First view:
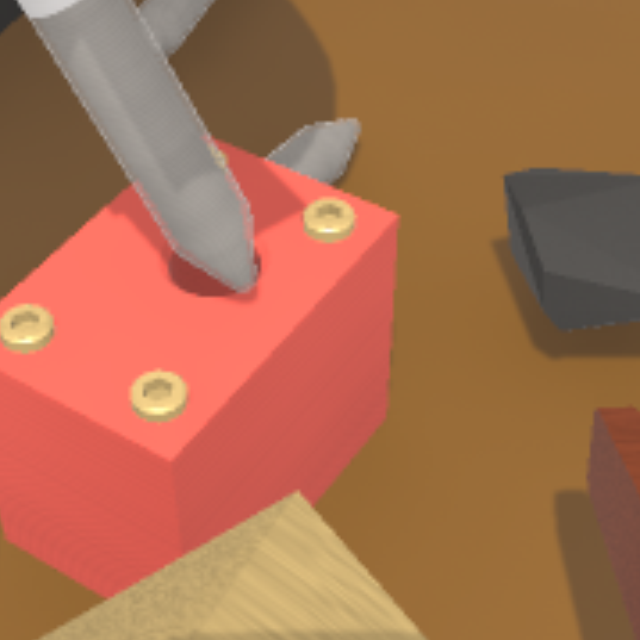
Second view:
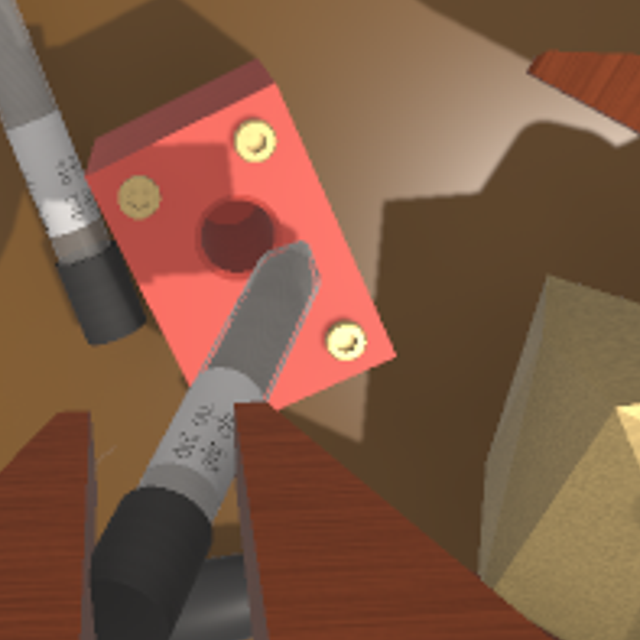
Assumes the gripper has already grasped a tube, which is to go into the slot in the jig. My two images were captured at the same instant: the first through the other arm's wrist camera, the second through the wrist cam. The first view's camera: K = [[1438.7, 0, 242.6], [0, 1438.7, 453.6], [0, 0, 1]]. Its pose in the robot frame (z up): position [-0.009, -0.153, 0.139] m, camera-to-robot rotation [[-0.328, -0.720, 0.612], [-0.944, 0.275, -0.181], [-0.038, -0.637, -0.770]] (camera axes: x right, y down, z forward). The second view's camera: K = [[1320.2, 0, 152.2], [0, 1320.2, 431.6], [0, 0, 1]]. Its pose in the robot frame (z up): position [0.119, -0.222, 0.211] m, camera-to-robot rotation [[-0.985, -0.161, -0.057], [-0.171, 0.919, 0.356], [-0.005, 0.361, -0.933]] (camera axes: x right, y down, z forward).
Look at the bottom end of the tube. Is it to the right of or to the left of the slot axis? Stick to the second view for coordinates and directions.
Right
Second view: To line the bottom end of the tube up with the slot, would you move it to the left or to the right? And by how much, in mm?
8.4 mm left
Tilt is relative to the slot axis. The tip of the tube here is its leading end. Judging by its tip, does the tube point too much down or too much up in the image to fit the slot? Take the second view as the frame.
up
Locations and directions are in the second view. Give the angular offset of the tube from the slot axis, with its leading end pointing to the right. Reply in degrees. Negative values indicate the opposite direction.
19
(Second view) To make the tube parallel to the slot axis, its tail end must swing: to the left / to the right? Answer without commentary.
Right
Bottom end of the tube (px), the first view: (246, 286)
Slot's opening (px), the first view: (214, 258)
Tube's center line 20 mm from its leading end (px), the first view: (152, 127)
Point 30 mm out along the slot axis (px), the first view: (196, 14)
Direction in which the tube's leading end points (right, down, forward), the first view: [0.44, 0.67, 0.59]
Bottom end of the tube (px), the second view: (302, 247)
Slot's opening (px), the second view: (238, 238)
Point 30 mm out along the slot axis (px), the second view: (252, 296)
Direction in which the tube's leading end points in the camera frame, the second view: [0.33, -0.60, 0.73]
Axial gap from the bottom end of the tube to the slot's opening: 3.1 mm
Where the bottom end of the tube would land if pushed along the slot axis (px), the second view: (299, 242)
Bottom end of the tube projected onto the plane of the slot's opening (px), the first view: (247, 307)
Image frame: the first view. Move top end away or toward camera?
toward
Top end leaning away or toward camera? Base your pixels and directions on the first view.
away
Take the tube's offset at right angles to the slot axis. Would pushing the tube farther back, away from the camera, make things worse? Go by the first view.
No
